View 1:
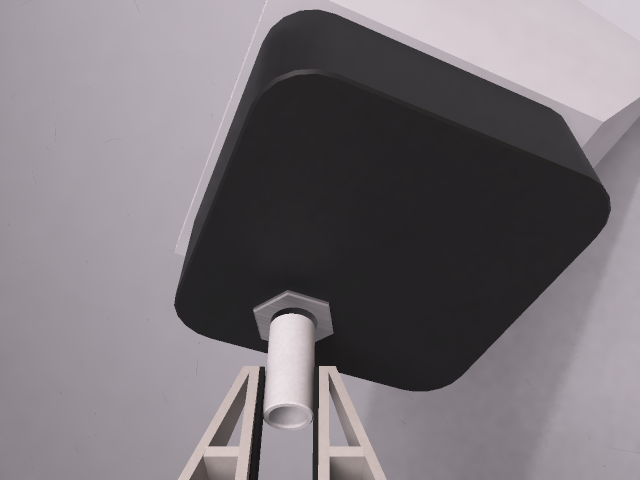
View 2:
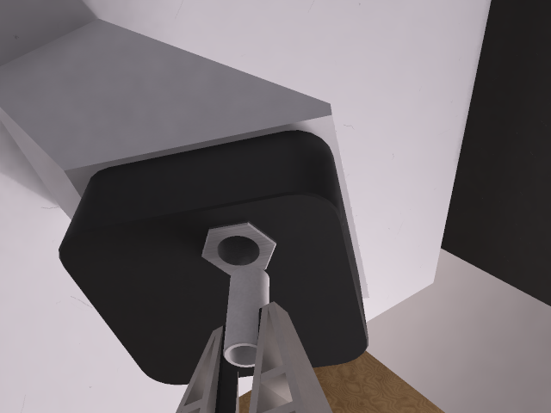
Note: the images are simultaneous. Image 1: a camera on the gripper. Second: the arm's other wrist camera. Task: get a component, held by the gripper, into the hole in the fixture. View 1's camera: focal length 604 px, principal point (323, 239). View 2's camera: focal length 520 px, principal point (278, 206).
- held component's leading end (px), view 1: (292, 328)
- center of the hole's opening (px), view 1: (294, 323)
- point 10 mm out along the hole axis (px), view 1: (292, 355)
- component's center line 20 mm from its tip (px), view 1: (288, 401)
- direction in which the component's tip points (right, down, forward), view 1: [0.00, -0.66, 0.75]
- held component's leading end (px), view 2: (249, 279)
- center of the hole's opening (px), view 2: (238, 251)
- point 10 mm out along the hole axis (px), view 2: (236, 278)
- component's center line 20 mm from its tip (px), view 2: (246, 342)
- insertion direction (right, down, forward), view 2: [0.00, -0.65, 0.76]
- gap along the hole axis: 6.4 mm
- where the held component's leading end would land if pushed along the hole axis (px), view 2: (250, 262)
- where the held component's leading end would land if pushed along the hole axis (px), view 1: (293, 308)
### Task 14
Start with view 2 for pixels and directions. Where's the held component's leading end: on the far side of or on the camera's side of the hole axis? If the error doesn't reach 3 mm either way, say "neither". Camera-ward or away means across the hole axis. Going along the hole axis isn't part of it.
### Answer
far side
